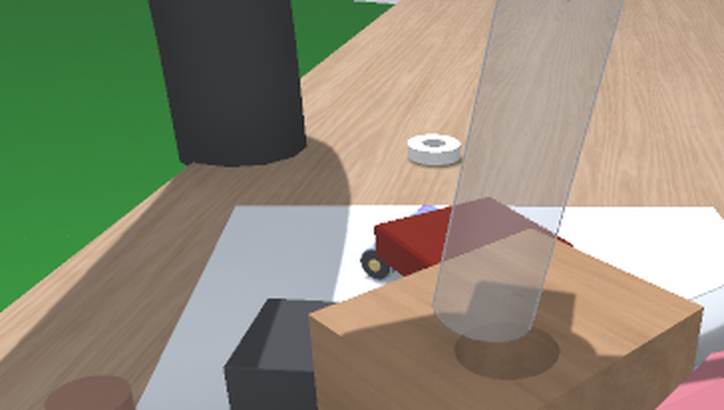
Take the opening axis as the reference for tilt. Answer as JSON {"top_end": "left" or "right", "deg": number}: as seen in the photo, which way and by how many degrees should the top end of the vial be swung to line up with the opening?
{"top_end": "left", "deg": 11}
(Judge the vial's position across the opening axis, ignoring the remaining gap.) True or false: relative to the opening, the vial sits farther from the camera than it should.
True
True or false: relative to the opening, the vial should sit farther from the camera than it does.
False
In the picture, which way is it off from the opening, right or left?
left
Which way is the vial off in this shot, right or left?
It's off to the left.
